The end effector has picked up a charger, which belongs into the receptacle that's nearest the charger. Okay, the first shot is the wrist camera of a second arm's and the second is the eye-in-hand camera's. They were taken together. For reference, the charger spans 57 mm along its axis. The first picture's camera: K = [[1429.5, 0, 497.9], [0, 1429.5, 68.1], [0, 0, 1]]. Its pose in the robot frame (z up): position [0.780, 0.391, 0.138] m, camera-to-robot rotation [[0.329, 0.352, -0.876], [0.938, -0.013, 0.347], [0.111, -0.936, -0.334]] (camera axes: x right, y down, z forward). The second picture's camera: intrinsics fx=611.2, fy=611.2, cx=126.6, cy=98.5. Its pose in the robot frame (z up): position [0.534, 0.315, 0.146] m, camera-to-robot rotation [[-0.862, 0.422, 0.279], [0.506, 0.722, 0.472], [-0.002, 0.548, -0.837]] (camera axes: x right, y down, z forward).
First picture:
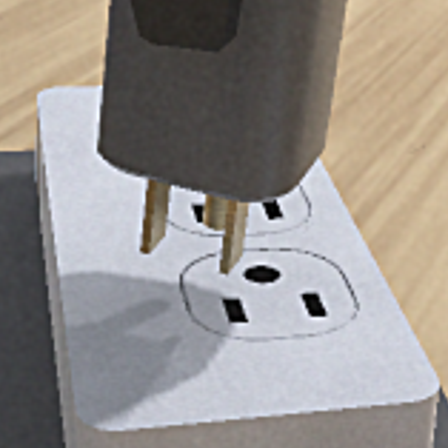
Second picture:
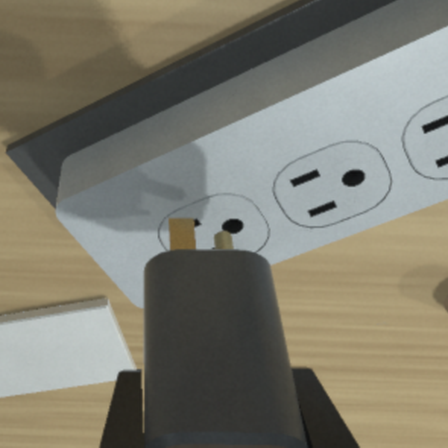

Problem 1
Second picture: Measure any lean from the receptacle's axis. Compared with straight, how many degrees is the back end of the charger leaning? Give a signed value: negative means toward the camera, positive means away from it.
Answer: +4°

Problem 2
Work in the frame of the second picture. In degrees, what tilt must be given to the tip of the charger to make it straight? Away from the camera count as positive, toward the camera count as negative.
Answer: +4°

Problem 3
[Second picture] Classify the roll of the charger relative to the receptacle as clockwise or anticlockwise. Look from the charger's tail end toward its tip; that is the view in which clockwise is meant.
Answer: Clockwise

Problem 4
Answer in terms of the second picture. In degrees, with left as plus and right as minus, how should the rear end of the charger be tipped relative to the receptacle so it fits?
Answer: -2°

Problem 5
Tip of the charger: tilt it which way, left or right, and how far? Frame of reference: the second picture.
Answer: 2° to the left

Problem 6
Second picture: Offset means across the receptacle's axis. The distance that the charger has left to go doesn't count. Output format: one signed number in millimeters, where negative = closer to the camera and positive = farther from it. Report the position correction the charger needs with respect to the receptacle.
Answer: 10.2

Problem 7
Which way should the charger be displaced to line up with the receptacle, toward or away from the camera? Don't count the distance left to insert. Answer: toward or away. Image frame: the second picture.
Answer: away
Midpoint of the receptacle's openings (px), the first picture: (268, 291)
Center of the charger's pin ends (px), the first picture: (203, 241)
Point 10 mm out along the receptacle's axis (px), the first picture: (272, 236)
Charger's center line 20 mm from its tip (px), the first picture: (217, 126)
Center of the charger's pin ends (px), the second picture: (199, 235)
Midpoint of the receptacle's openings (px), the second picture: (213, 233)
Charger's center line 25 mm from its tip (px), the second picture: (208, 322)
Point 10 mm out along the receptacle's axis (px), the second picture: (218, 261)
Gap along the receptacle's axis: 9.8 mm
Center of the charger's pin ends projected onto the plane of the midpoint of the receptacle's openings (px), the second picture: (196, 209)
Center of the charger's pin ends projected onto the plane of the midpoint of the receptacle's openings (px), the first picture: (201, 296)
